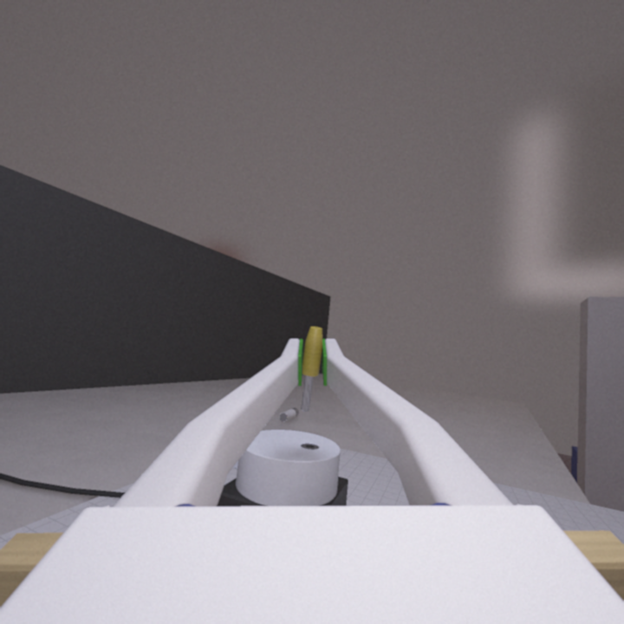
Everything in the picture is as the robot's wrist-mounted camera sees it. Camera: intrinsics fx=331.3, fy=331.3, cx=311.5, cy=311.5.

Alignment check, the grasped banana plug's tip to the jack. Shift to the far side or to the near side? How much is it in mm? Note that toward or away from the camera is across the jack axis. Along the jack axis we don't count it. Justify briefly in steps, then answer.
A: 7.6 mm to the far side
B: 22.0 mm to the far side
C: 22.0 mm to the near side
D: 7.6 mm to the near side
Leading end at x=304, y=410, jack at x=309, y=446
Gap along the axis ≈ 22.4 mm
Pushed straight in, it lands at x=300, y=460
Its miss has a component of 14.5 px to the near side
Scale that way ≈ 0.66 px/mm
Offset = 14.5 / 0.66 = 22.0 mm
Answer: B
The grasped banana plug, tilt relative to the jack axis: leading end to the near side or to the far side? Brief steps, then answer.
If it were straight, the grasped banana plug would be seen about 79° from end-on
It's seen about 66° from end-on
Its upper end leans 79 - 66 = 13° to the near side, so its leading end points to the far side
Answer: far side
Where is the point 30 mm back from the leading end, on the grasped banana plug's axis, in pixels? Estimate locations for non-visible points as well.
x=313, y=348
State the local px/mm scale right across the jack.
1.9
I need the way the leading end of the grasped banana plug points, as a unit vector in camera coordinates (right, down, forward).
[-0.13, 0.98, 0.13]
